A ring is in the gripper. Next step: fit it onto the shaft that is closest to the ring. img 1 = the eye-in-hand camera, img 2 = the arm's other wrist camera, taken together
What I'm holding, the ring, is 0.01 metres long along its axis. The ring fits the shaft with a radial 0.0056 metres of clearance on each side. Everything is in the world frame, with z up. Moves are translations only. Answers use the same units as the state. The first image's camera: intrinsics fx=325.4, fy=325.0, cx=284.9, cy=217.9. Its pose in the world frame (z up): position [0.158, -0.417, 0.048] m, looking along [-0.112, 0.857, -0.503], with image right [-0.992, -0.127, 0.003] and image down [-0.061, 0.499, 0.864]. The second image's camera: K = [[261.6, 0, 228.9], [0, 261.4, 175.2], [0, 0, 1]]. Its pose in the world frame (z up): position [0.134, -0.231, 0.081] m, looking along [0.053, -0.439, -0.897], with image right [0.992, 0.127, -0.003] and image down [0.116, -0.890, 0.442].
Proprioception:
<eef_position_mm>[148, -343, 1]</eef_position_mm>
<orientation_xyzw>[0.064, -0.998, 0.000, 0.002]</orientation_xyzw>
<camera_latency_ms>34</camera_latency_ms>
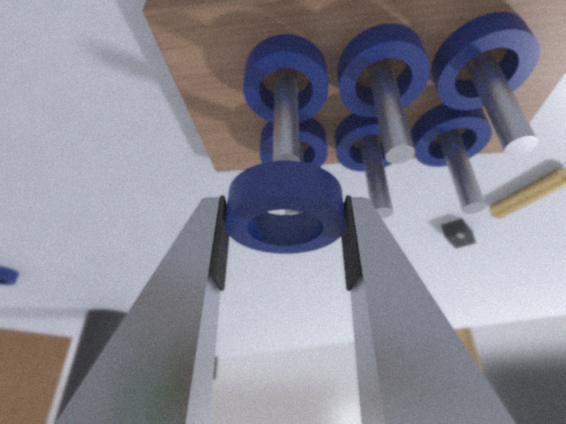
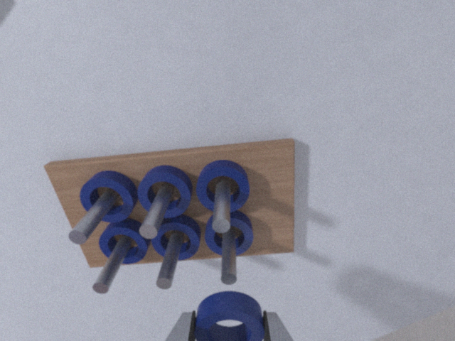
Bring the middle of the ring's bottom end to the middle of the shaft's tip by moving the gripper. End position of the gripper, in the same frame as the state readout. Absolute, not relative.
[147, -338, -15]
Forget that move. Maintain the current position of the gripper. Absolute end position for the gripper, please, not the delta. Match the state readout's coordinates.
[148, -343, 1]
